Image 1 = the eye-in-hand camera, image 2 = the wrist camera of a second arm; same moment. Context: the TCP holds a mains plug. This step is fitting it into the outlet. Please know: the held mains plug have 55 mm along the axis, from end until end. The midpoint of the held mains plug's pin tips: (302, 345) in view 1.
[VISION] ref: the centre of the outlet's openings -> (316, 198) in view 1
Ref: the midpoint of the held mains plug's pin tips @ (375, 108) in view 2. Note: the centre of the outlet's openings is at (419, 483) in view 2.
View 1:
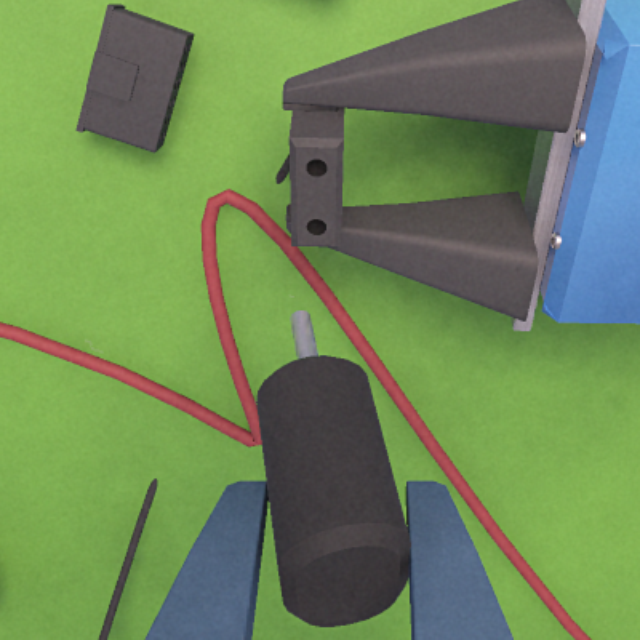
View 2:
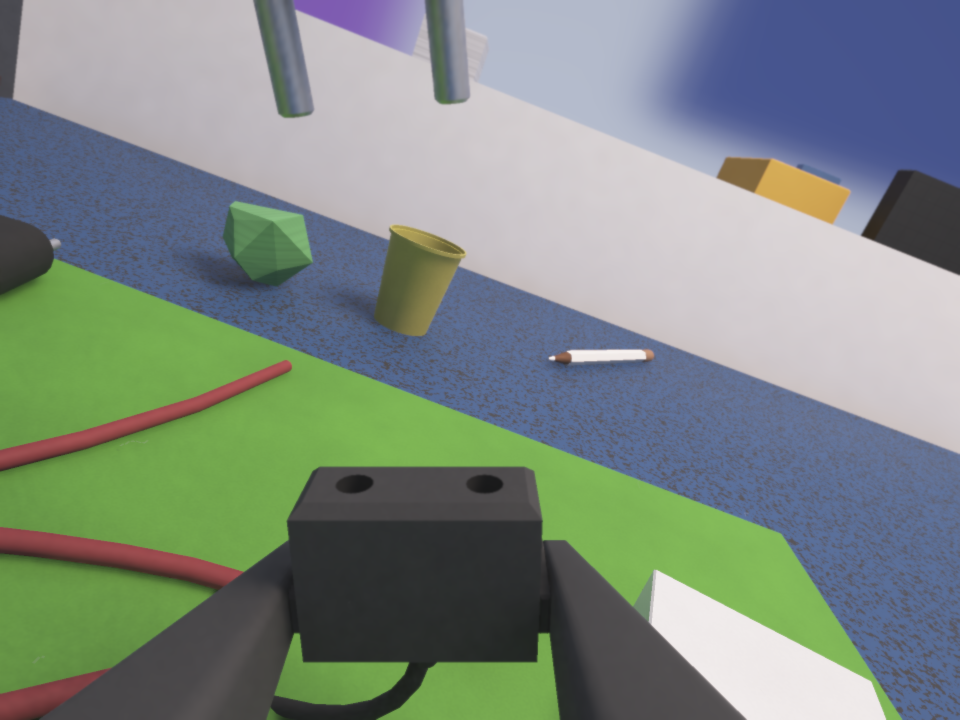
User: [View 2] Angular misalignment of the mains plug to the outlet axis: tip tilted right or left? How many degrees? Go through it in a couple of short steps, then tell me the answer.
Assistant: Tip at (375, 108)
10 mm back along its center line: (361, 15)
If it were straight, that would be at (370, 16)
The difference has a component of 8.7 px left
At about 8.8 px/mm, that's 8.7 / 8.8 = 1.0 mm
Its back end leans asin(1.0 / 10) = 6° that way, so its tip points right
=> Right, 6 degrees

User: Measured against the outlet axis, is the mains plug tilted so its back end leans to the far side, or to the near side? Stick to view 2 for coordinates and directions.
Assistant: Near side

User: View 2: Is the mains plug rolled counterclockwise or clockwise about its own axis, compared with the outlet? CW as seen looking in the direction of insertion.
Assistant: Counterclockwise

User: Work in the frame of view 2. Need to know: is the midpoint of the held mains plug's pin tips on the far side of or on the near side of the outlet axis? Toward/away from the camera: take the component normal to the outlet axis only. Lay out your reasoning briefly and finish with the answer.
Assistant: View 2: tip at (375, 108), outlet at (419, 483)
View 1: tip at (302, 345), outlet at (316, 198)
Let g be the gap along the axis, d the offset away from view 2's camera, and s the offset to the right in view 2
s ≈ -3.7 mm
In view 2 it looks 45.1 mm out along the axis: 0.87 g + 0.5 d + 0.01 s = 45.1
In view 1 it looks -1.1 mm across the axis (right is positive): -0.98 d - 0.18 s = -1.1
Solving: g = 50.8 mm, d = 1.8 mm
=> Far side
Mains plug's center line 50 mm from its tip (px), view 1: (343, 561)
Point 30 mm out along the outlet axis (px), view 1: (312, 270)
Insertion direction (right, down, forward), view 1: [-0.02, -0.62, 0.79]
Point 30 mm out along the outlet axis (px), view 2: (412, 280)
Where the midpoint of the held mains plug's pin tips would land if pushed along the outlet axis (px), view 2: (393, 479)
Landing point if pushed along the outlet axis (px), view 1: (311, 210)

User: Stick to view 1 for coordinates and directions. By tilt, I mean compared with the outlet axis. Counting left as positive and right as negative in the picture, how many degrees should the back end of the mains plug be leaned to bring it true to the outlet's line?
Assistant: 11°

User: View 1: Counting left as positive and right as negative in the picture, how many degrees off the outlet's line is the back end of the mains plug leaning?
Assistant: -11°

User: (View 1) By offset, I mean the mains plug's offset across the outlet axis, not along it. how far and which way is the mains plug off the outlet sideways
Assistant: 1.1 mm left

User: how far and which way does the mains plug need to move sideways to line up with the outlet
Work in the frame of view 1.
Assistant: 1.1 mm right
